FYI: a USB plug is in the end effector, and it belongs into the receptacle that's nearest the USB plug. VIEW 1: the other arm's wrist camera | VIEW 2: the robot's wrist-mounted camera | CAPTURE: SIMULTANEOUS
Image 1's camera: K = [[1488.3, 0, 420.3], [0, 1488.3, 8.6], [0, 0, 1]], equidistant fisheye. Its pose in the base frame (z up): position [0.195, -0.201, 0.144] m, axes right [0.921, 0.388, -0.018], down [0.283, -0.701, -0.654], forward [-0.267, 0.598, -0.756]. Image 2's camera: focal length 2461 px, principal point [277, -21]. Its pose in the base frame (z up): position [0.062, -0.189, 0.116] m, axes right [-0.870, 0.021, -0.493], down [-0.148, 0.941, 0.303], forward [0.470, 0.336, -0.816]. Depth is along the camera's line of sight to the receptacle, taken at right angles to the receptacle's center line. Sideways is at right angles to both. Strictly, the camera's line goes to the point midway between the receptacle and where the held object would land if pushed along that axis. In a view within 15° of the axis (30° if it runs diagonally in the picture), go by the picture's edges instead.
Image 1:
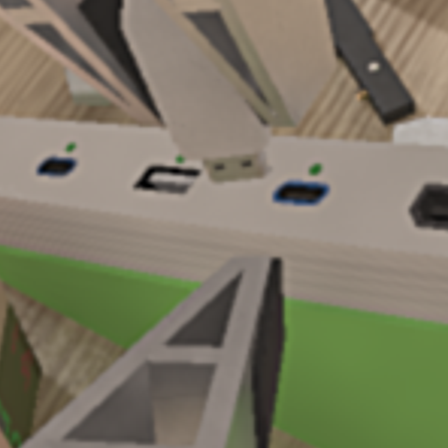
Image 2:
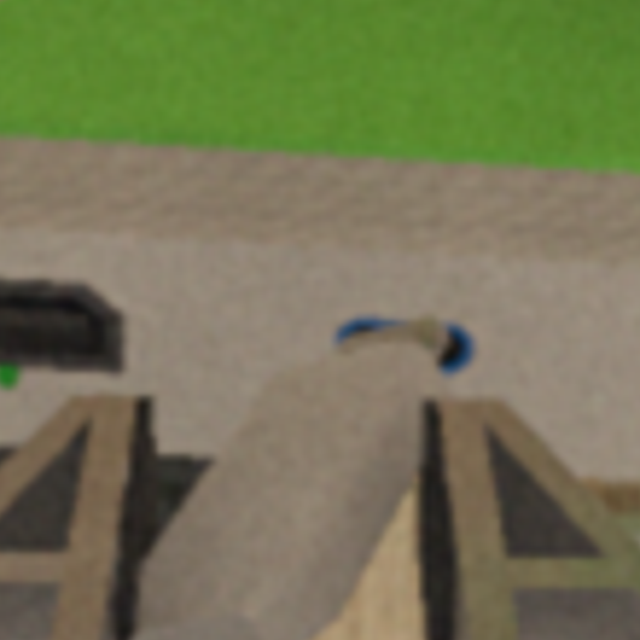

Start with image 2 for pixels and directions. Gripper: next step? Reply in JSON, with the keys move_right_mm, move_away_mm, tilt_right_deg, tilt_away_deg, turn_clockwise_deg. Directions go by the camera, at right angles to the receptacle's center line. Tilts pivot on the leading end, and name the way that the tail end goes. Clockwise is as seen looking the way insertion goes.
{"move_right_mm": 0.8, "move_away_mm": 7.1, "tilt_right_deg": 19, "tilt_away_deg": 3, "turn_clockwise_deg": 29}
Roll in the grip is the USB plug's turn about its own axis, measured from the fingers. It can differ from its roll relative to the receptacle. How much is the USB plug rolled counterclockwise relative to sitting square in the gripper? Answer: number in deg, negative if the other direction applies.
26
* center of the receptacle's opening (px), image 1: [300, 193]
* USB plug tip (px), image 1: [240, 174]
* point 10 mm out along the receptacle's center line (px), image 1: [263, 142]
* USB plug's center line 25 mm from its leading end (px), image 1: [185, 40]
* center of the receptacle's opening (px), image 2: [404, 346]
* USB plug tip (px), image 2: [392, 342]
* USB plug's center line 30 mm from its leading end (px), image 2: [237, 594]
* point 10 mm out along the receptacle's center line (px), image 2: [410, 422]
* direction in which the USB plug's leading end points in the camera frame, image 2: [0.33, -0.34, 0.88]
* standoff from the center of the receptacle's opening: 11 mm
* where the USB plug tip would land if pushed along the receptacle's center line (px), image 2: [387, 259]
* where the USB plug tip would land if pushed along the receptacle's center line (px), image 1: [283, 232]
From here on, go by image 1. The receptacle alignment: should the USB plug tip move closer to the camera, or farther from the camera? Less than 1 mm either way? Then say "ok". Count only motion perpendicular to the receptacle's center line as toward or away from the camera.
farther
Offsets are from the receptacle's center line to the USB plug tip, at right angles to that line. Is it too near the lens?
Yes
